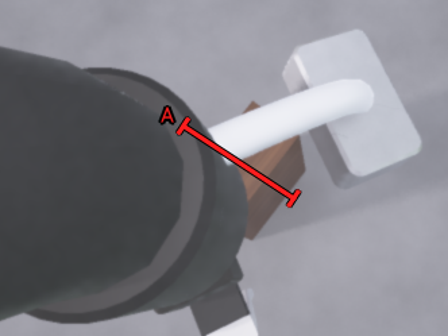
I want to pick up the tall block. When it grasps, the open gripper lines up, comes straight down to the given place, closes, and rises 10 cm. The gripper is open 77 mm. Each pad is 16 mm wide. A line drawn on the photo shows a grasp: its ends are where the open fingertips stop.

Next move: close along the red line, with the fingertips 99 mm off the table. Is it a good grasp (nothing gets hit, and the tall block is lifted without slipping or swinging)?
Yes
